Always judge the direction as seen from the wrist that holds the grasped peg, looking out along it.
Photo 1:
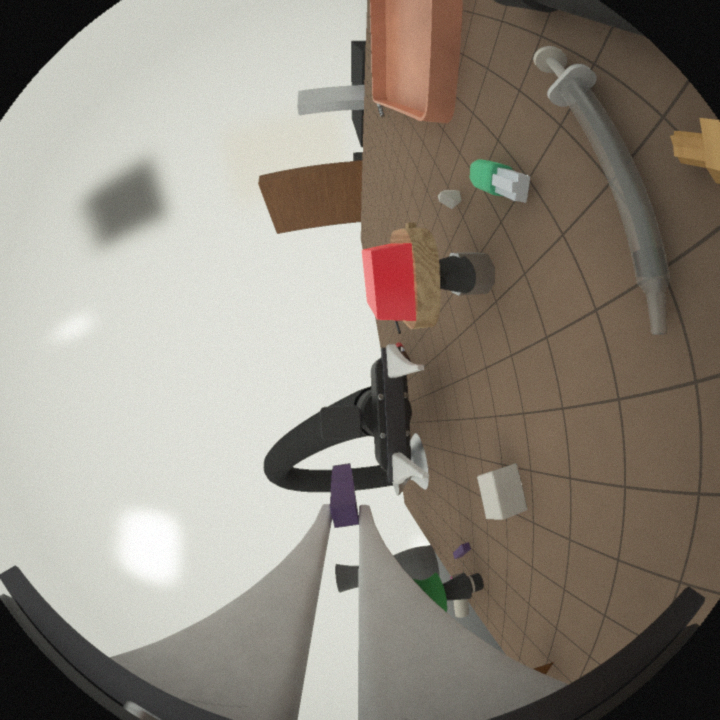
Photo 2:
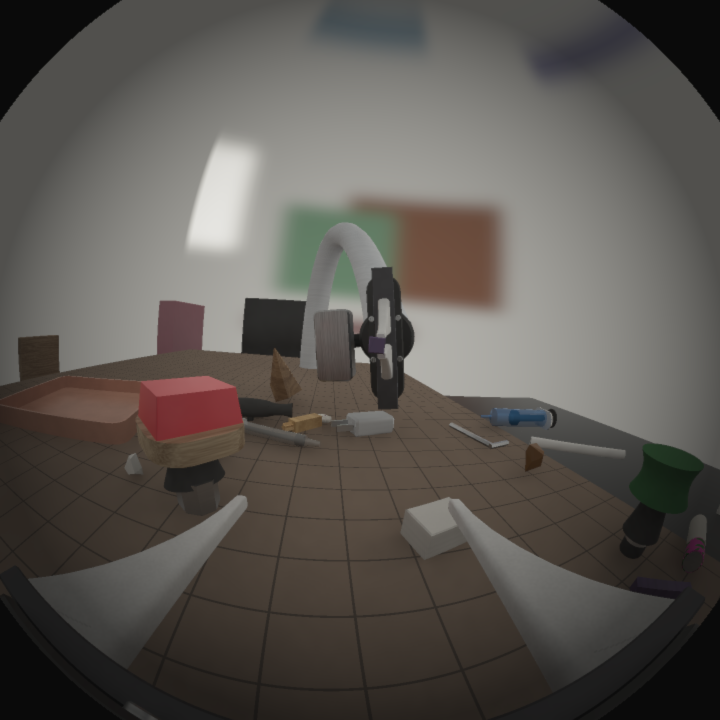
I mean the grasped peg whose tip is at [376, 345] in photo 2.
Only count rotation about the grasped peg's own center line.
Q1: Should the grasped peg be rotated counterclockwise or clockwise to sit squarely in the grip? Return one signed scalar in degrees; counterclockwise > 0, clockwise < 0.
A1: -8.8

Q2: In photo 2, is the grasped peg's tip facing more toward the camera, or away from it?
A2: toward
